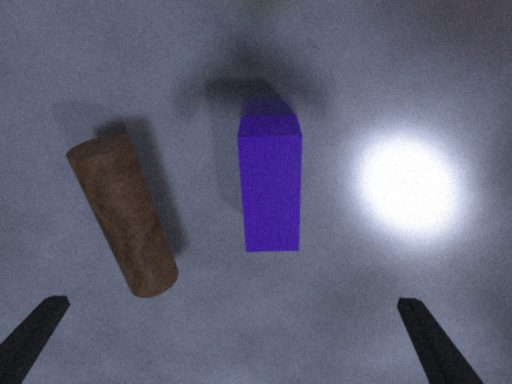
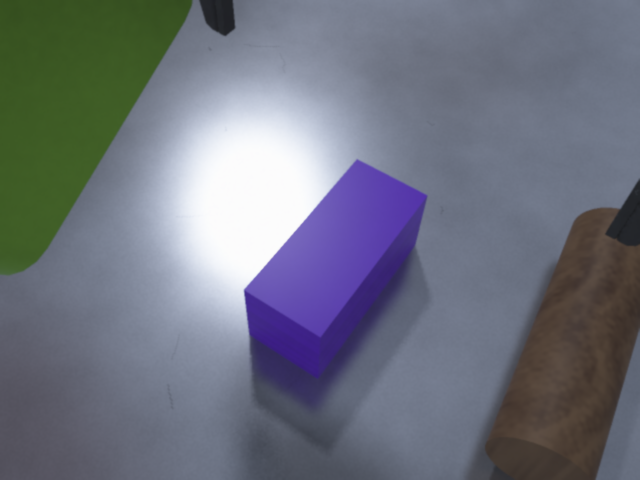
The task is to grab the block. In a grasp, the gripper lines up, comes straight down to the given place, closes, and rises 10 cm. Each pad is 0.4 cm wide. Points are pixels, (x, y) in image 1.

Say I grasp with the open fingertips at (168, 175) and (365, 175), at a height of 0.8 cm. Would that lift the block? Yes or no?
Yes
